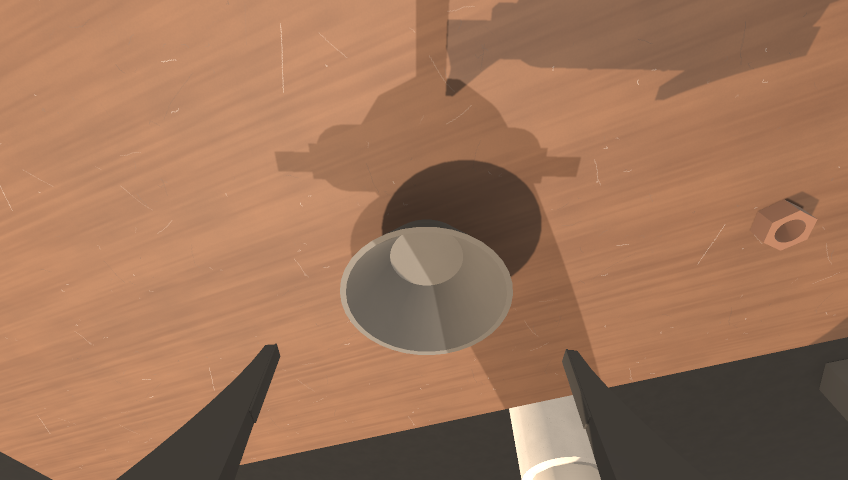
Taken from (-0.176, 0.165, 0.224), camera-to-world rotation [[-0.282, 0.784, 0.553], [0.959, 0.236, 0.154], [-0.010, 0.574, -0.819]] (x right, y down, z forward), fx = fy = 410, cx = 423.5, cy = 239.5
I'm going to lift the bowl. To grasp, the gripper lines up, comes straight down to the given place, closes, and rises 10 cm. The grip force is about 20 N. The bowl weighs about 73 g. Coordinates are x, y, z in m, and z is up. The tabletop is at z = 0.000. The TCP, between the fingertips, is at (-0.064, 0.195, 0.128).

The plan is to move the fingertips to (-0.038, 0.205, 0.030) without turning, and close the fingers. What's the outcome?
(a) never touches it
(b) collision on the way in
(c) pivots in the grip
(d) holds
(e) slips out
d

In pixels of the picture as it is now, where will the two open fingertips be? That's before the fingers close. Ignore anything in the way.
(340, 249) and (512, 252)

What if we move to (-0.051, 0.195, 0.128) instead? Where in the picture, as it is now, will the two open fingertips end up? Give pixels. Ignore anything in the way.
(275, 373) and (546, 378)

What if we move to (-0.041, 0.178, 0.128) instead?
(226, 380) and (492, 385)
